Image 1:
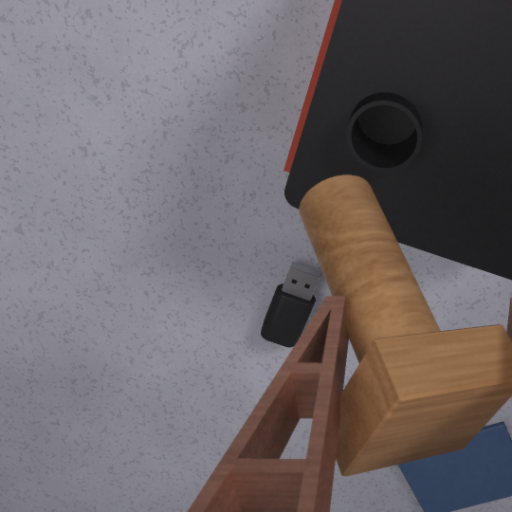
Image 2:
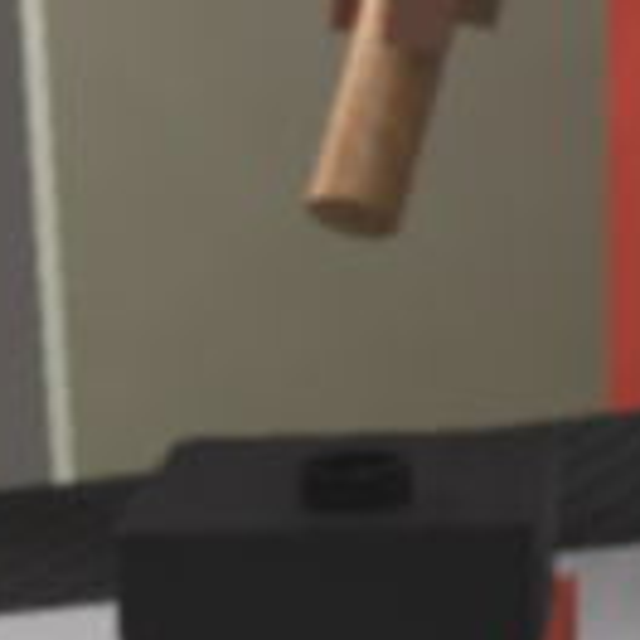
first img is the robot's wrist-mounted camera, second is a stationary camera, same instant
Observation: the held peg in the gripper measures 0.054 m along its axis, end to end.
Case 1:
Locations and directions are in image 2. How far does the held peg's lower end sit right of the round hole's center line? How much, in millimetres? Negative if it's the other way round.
1
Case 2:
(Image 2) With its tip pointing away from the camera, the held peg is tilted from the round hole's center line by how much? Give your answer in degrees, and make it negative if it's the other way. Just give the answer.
-29.9
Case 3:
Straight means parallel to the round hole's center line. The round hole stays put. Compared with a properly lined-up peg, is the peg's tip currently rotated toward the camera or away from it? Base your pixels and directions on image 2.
The tip is rotated 29.9° toward the camera.
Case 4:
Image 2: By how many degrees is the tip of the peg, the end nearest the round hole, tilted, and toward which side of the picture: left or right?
16.9° to the left
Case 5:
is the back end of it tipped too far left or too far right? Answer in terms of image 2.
right
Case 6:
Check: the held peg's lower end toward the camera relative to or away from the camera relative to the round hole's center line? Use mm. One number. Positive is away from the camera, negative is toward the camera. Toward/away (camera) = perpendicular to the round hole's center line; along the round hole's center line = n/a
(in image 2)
-8
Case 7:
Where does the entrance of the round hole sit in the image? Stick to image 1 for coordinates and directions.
(384, 137)
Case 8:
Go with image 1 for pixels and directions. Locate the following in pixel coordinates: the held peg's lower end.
(336, 202)
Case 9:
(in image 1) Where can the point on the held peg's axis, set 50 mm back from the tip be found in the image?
(426, 407)
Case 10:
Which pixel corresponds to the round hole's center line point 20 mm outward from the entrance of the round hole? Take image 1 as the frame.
(379, 166)
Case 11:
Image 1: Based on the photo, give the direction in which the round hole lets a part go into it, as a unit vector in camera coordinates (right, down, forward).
[0.01, -0.49, 0.87]
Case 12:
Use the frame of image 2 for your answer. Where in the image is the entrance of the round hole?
(353, 460)
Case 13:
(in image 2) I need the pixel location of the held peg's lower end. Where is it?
(352, 217)
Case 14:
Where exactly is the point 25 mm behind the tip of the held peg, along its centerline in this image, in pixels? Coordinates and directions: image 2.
(391, 78)
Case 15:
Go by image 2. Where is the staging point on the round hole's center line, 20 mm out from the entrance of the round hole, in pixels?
(349, 344)
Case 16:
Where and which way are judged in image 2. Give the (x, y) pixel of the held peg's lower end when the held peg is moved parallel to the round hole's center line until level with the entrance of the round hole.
(359, 469)
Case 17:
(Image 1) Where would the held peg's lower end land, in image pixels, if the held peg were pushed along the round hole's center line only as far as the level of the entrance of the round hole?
(354, 134)
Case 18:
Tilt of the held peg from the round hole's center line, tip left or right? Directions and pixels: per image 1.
Left
